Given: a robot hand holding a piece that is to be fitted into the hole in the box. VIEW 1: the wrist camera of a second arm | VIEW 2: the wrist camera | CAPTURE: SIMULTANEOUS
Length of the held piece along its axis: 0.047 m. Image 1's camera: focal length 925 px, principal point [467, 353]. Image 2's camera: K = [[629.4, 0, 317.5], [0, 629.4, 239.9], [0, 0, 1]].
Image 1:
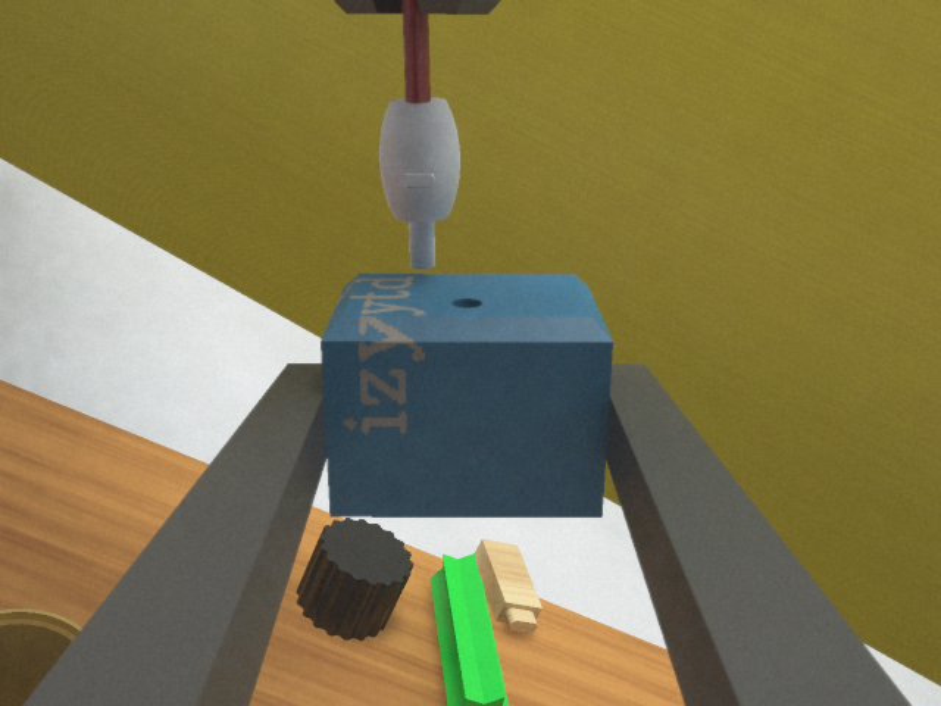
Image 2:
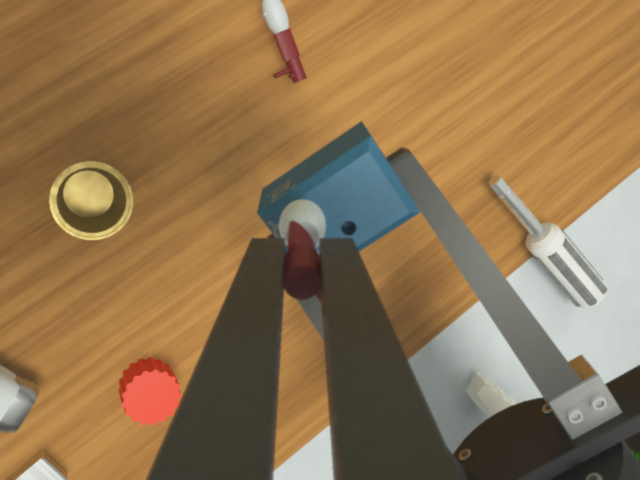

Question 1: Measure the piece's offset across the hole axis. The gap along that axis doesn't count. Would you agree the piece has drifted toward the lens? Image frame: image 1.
No
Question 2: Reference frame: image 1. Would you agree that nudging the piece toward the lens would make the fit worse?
No
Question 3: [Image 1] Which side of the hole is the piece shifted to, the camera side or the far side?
The far side, 12.4 mm.
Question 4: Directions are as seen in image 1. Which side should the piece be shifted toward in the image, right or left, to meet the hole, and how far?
Right, 5.9 mm
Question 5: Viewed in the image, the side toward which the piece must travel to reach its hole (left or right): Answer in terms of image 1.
Right
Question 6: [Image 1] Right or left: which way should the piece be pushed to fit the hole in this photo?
It should be pushed to the right.
